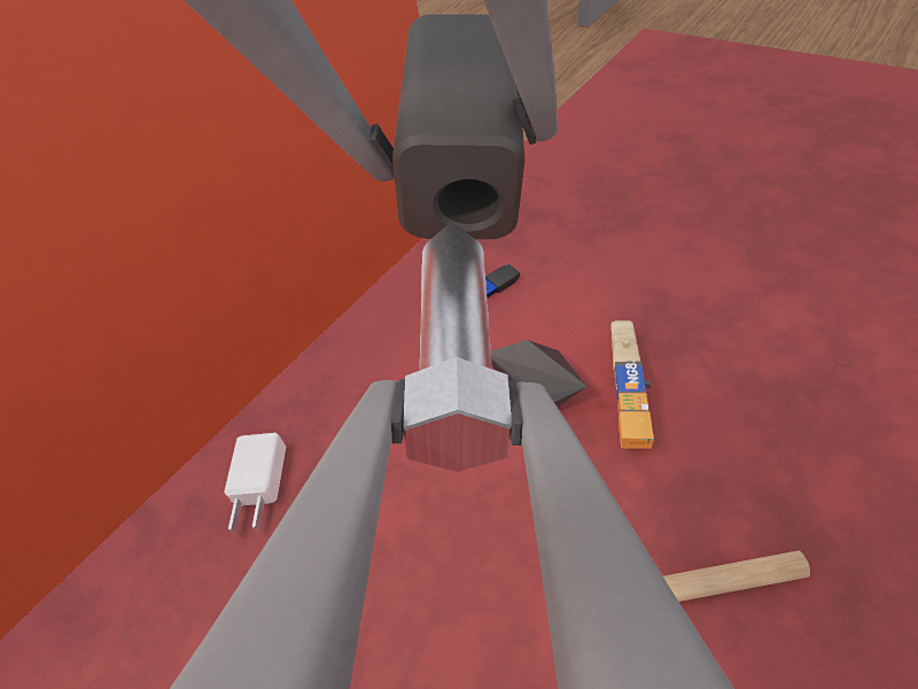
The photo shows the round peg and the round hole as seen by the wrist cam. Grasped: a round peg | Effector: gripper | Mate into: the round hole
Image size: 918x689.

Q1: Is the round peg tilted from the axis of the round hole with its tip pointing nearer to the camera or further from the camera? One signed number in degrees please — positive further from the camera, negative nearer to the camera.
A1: 5
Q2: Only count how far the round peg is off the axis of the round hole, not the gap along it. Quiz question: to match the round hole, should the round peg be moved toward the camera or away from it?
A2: Toward it
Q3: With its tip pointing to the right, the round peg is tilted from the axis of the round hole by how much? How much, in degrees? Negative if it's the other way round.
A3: -2
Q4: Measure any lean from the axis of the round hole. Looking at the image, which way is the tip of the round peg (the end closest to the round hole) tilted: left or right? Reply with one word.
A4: left
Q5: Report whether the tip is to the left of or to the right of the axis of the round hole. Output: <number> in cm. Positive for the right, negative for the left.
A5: -0.44
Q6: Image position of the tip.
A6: (452, 231)
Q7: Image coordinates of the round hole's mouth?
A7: (468, 206)
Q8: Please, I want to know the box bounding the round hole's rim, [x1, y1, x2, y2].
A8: [438, 183, 499, 227]
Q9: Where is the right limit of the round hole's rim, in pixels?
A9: (499, 206)
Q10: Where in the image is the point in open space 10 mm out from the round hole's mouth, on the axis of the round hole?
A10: (468, 233)
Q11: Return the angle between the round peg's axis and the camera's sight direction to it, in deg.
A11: 41
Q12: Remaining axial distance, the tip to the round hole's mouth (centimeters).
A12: 0.23 cm
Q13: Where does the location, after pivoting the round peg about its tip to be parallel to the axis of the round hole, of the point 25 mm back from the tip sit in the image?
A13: (450, 302)
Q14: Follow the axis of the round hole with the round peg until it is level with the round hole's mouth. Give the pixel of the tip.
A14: (452, 225)
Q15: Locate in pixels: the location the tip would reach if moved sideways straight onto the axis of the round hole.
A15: (468, 212)
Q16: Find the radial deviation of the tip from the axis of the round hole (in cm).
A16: 0.87
